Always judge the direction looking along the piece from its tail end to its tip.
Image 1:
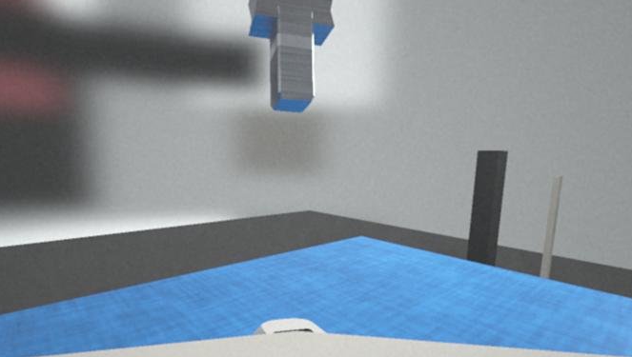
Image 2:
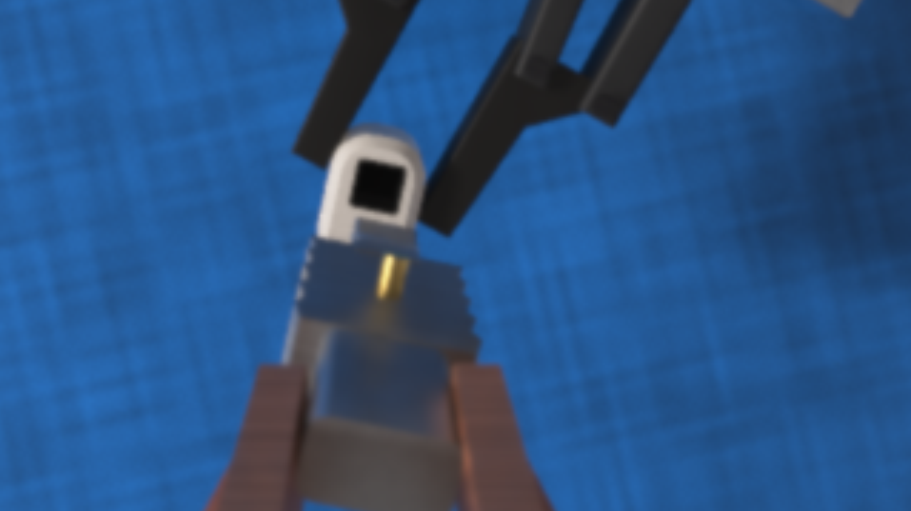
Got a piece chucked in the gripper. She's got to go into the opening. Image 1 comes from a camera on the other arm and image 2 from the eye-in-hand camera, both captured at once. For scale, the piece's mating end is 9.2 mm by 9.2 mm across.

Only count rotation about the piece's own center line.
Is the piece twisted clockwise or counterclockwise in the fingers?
clockwise
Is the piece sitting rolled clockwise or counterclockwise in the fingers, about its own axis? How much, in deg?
12° clockwise
